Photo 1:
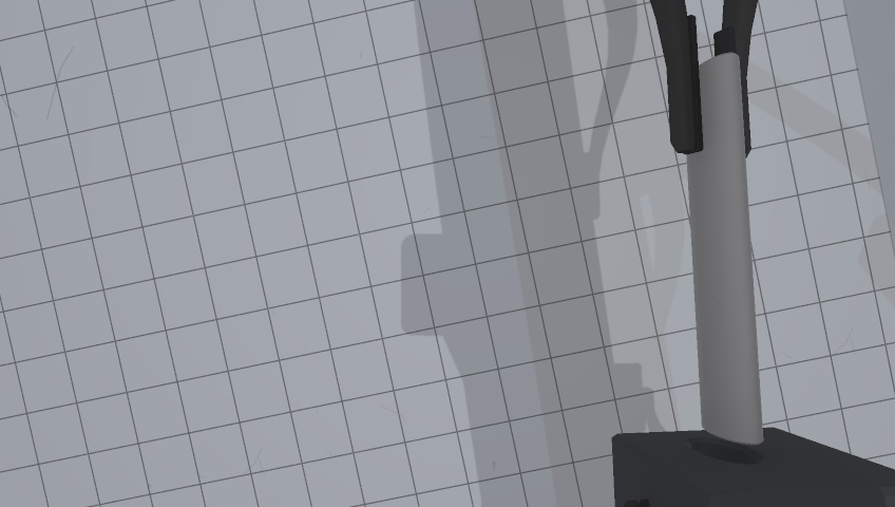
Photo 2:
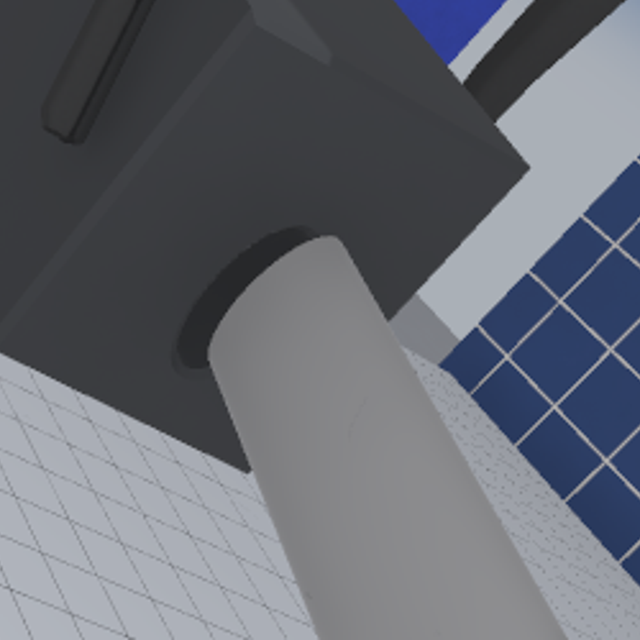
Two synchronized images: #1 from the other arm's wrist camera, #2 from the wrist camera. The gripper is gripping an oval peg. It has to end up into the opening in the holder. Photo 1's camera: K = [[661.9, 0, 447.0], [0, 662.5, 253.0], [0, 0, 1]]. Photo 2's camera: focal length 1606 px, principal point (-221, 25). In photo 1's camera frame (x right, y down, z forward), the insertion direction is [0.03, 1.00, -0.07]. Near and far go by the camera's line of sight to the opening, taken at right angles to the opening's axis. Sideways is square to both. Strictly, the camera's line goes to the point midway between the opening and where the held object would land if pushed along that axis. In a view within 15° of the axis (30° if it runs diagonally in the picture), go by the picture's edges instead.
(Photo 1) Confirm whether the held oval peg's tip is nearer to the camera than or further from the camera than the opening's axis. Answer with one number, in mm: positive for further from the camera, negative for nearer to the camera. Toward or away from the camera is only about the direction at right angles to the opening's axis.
-3.3
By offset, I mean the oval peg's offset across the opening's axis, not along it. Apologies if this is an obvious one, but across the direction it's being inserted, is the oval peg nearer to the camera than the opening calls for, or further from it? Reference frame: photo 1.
nearer
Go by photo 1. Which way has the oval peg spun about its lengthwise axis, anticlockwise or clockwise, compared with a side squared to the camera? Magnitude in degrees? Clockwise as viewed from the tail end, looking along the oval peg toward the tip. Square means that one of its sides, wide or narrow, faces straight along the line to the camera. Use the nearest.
Anticlockwise, 23°
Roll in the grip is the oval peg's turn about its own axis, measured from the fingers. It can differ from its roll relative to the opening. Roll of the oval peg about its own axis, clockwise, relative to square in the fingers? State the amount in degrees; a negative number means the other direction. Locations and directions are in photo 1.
+31
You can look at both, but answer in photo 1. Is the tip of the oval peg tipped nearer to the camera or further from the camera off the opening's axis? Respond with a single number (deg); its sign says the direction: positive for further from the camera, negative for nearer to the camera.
0
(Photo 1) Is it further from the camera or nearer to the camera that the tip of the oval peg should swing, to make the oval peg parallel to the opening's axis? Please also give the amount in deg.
0°
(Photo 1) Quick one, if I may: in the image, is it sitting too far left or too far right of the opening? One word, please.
right
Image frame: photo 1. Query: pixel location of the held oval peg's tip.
(730, 434)
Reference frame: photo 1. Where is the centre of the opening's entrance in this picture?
(723, 449)
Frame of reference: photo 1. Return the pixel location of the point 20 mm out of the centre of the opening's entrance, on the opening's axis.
(717, 354)
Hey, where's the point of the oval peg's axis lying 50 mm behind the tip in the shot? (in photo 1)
(716, 193)
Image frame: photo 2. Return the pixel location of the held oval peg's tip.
(273, 302)
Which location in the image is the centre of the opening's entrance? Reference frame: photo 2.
(245, 304)
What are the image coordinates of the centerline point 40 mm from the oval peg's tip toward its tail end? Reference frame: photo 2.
(393, 553)
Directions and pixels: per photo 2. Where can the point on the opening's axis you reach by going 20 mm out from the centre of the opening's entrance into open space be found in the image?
(294, 414)
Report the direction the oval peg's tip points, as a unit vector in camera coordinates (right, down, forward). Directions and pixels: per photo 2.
[-0.01, -0.44, 0.90]
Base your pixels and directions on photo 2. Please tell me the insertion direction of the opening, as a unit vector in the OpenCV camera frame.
[-0.01, -0.44, 0.90]
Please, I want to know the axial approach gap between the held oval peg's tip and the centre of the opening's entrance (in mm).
3.9 mm
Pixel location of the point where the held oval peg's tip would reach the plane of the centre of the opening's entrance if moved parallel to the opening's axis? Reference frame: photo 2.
(264, 282)
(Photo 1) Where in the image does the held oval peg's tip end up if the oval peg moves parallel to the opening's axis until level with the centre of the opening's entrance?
(731, 453)
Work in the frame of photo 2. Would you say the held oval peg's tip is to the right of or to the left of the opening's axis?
Right
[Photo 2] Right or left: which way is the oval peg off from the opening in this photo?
It's off to the right.
